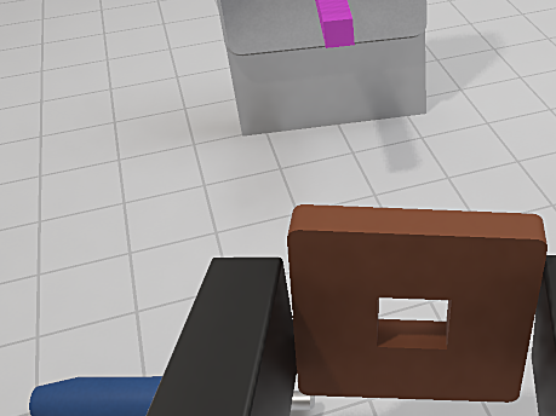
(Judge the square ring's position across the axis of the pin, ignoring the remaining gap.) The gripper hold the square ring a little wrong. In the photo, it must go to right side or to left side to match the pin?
Left side
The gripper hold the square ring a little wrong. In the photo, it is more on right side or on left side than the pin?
Right side
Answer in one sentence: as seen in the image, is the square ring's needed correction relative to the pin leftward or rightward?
Its needed correction is leftward.
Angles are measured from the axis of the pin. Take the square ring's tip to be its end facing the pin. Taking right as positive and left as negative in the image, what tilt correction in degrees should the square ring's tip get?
-12°
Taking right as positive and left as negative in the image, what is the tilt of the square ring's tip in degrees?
12°
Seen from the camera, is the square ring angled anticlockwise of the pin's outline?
No
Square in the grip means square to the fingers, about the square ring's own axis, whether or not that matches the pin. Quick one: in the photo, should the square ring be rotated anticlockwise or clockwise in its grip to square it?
It should be rotated anticlockwise in its grip.
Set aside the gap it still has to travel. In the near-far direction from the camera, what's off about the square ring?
It's too far from the camera.
